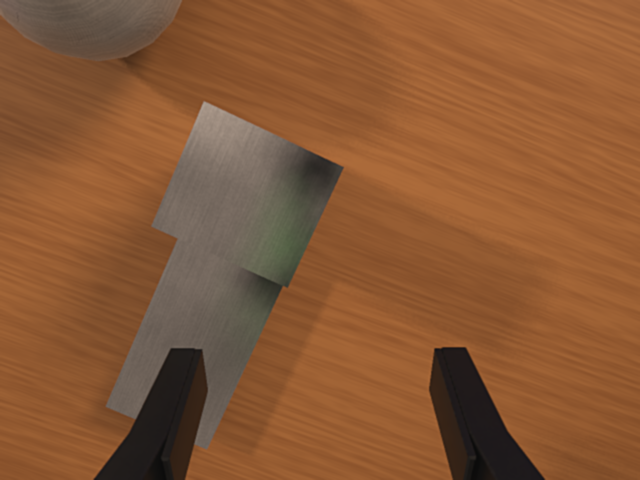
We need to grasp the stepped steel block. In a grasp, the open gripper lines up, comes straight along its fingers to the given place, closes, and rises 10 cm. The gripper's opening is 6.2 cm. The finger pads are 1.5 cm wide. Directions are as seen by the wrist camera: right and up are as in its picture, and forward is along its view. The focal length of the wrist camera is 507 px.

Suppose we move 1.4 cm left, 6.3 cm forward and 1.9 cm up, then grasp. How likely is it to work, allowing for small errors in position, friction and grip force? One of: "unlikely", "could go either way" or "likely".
unlikely

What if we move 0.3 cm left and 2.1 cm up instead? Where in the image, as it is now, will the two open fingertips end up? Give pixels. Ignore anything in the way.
(193, 294) and (419, 293)

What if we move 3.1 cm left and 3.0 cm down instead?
(91, 479) and (317, 478)
